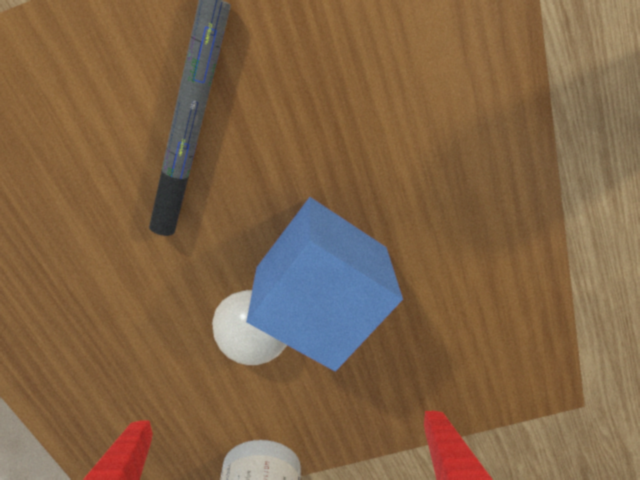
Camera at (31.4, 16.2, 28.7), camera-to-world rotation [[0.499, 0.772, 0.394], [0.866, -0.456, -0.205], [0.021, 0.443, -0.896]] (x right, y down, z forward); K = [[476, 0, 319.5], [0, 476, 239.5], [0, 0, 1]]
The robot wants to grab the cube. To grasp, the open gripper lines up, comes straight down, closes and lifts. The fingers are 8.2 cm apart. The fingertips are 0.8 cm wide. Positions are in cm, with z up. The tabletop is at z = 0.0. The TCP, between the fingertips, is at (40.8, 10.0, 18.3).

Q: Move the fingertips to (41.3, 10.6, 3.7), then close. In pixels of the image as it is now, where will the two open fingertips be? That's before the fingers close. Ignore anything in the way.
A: (240, 227) and (382, 222)

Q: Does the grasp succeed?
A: No.

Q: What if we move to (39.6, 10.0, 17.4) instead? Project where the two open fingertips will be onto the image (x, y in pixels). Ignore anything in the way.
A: (135, 381) and (402, 372)
